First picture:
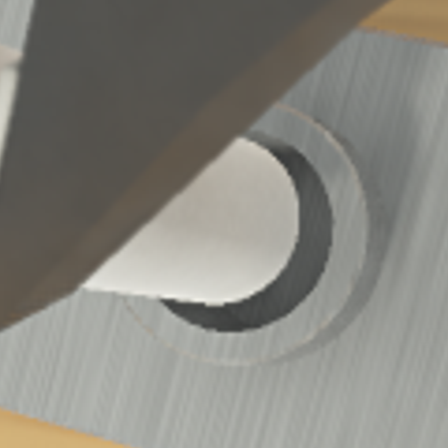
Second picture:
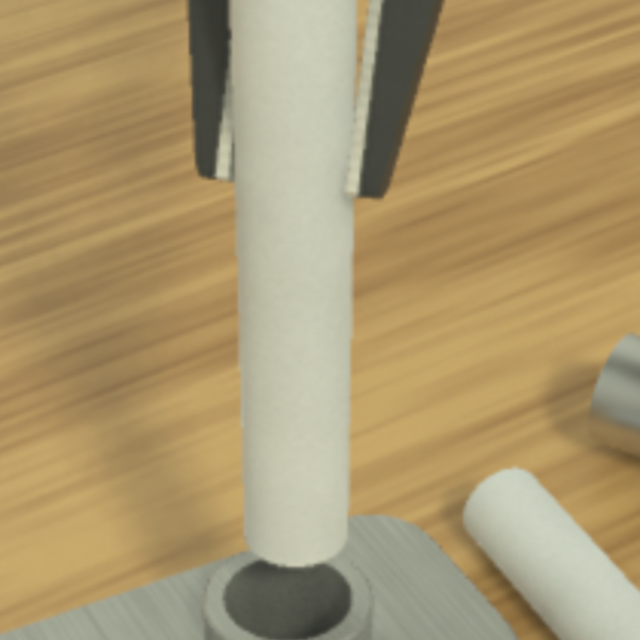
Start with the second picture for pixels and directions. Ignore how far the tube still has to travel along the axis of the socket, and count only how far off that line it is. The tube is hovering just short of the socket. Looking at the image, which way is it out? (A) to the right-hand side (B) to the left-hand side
A

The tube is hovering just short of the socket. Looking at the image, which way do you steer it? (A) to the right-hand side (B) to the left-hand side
B

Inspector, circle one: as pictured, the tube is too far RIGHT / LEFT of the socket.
Right

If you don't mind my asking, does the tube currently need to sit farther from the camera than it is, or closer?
closer

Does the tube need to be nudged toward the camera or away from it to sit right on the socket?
Toward it

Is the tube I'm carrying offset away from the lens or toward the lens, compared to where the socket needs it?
It's offset away from the lens.
